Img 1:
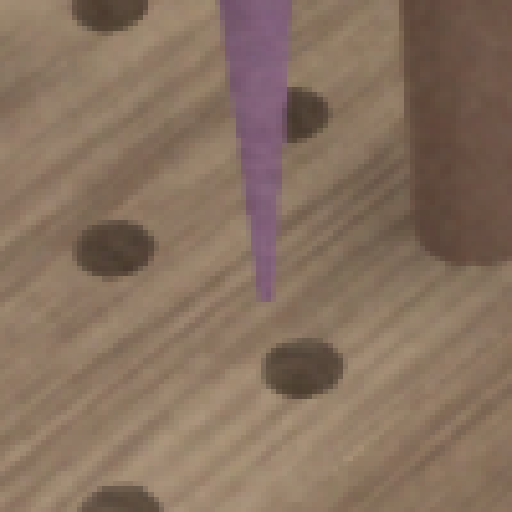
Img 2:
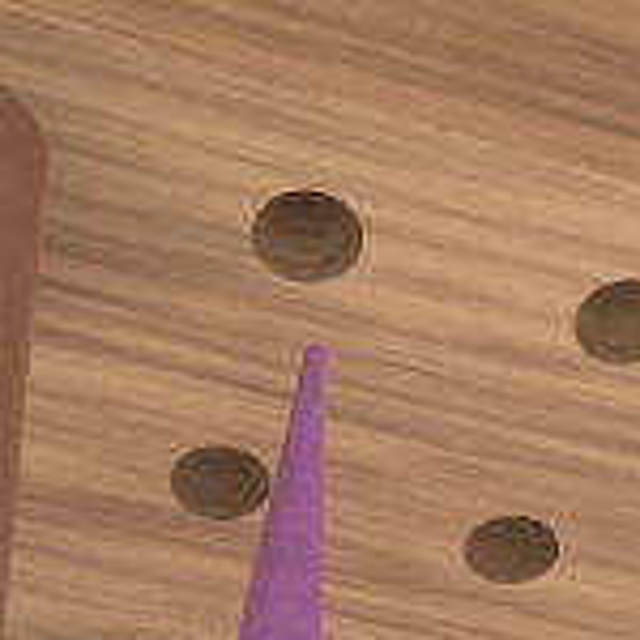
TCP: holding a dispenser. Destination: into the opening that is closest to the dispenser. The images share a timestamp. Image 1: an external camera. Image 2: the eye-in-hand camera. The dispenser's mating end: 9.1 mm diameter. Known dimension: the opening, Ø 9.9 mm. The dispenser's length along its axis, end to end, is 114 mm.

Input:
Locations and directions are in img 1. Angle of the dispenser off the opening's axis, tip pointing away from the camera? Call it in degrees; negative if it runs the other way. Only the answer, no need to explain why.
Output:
-4
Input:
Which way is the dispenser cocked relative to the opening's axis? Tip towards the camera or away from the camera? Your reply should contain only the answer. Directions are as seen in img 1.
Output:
Towards
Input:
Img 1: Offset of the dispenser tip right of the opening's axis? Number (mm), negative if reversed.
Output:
-3.5
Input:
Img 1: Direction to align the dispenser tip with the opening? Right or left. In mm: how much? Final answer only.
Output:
3.5 mm right
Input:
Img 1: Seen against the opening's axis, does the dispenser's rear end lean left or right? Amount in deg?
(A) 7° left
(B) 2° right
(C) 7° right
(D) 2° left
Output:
B
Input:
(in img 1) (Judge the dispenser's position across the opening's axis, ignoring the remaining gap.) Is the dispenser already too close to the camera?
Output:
No
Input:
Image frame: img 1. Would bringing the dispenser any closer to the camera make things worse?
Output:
No
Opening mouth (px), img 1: [302, 368]
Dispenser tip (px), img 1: [266, 297]
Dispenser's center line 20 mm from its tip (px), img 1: [261, 161]
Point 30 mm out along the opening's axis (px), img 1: [286, 181]
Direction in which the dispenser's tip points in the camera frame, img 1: [-0.04, 0.68, 0.74]
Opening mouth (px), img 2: [307, 237]
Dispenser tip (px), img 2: [315, 352]
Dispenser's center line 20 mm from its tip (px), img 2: [295, 516]
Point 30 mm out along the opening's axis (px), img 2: [308, 477]
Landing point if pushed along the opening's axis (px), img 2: [314, 271]
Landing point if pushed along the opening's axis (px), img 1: [272, 363]
